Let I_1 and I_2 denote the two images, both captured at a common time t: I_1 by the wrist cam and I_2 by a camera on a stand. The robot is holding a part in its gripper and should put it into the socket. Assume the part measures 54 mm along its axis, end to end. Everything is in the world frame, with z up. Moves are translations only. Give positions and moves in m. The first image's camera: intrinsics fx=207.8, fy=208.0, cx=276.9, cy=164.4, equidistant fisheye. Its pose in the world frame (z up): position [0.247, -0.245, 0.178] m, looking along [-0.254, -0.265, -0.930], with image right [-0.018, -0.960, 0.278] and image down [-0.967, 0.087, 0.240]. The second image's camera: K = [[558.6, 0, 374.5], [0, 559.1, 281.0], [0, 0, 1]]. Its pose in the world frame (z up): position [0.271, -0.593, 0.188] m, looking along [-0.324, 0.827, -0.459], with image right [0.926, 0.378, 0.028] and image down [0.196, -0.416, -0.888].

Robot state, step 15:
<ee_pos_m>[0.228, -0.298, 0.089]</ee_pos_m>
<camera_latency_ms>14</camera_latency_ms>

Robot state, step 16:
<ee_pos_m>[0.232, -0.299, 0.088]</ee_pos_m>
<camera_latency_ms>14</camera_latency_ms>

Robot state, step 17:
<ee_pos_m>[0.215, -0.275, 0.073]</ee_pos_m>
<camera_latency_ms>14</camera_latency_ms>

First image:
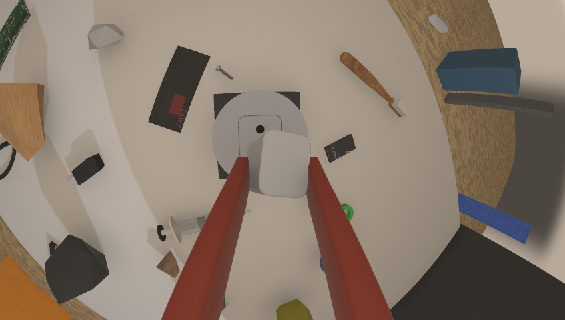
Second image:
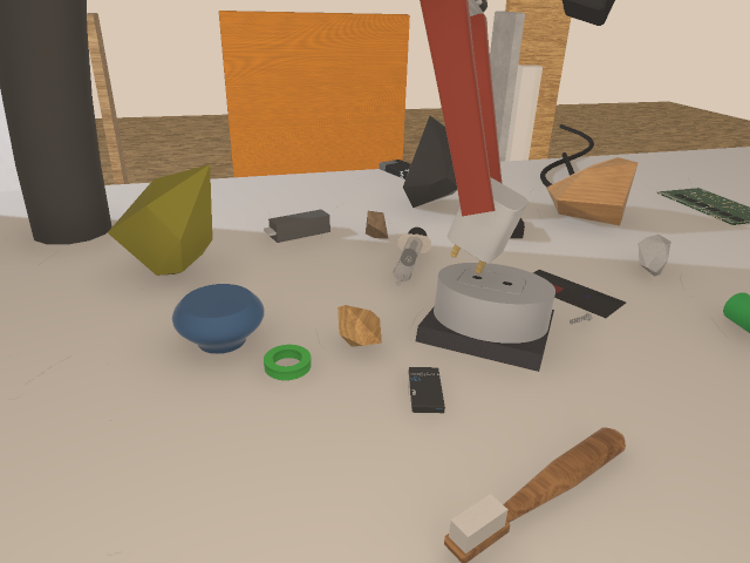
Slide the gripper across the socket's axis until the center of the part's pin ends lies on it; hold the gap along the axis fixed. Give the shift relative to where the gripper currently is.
[0.019, -0.003, 0.000]
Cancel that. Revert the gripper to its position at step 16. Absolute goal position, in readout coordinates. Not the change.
[0.232, -0.299, 0.088]
